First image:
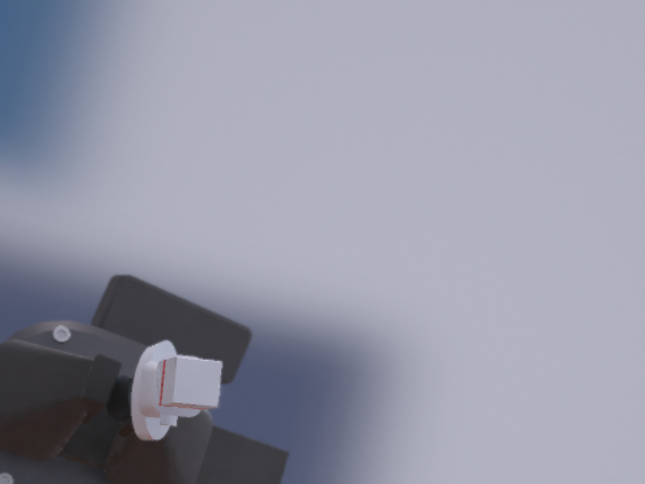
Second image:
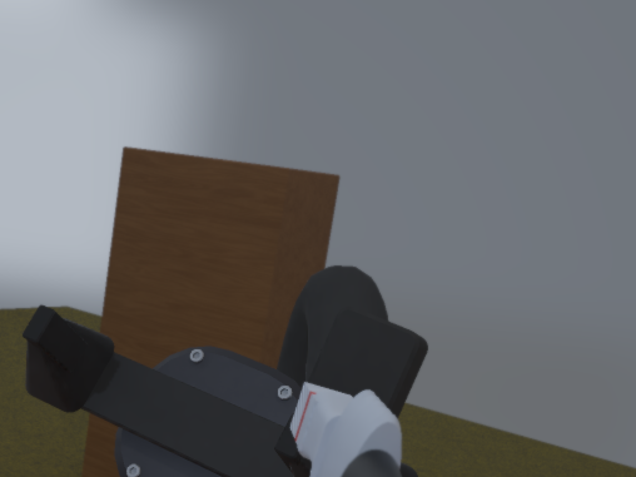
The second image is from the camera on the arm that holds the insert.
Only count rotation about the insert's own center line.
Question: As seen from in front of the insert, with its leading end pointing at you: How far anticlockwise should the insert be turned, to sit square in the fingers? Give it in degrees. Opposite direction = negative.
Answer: -14.5

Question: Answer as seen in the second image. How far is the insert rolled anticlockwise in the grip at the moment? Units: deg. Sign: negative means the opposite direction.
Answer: -14.5

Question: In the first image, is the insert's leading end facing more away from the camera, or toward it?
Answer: toward
